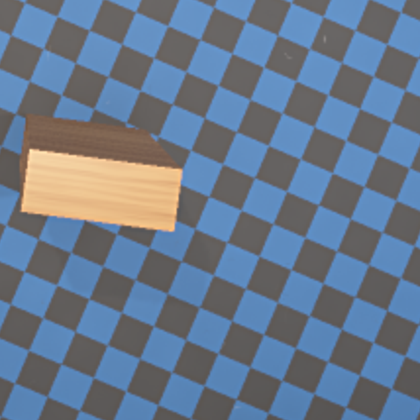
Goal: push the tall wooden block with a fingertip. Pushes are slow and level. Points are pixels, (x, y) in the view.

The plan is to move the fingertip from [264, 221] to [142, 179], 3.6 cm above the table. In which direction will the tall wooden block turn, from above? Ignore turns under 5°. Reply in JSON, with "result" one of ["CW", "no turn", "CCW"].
{"result": "no turn"}

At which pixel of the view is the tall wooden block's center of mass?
[91, 165]

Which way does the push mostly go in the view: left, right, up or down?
left
